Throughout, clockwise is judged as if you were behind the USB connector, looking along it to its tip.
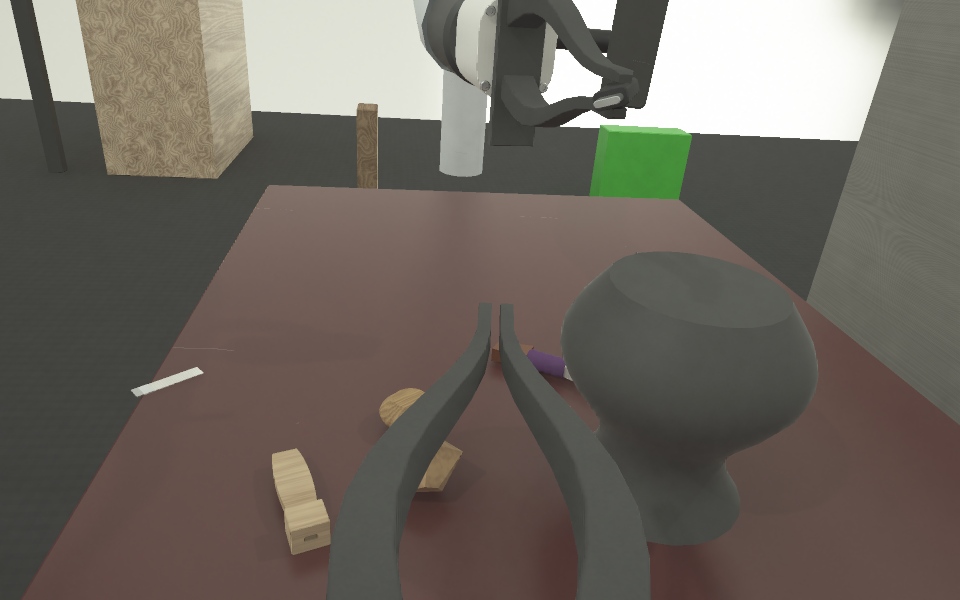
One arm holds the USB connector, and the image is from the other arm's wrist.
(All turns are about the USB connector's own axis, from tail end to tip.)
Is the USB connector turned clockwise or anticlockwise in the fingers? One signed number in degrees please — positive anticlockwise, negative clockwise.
-20.3
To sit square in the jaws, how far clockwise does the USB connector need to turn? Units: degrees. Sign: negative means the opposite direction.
-20.3
